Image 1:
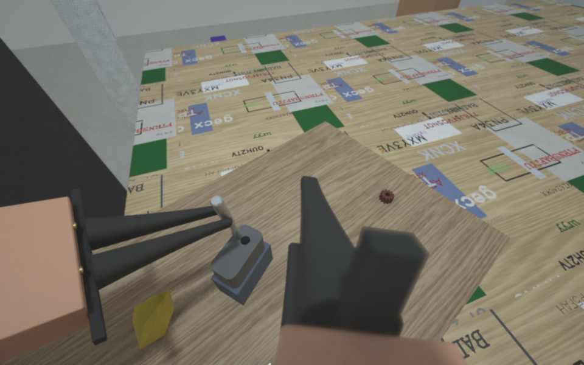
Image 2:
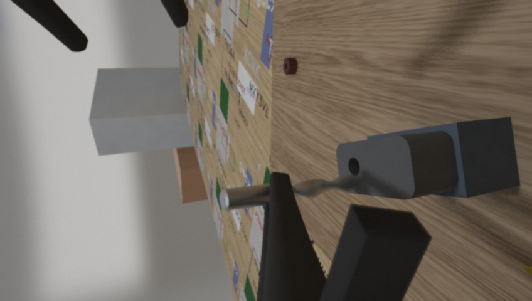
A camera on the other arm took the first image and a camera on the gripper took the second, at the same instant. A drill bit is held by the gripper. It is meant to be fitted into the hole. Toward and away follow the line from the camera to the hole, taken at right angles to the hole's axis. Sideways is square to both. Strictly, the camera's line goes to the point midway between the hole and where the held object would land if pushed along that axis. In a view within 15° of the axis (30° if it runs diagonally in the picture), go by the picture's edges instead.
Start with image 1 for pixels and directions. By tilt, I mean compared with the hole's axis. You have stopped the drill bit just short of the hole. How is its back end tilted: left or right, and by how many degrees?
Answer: Left, 4°
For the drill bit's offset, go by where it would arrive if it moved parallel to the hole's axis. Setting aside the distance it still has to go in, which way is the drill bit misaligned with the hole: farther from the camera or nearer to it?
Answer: Farther
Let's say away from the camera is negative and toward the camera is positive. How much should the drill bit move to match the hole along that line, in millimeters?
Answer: +7.5 mm
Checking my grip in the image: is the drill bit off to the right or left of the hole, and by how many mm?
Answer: Left, 5.7 mm
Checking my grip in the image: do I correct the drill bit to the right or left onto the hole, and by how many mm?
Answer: Right, 5.7 mm
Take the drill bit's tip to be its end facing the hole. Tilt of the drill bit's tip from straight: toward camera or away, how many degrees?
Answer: Away, 7°
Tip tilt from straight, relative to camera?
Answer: 7° away from the camera.
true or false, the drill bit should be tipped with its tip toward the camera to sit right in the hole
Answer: true
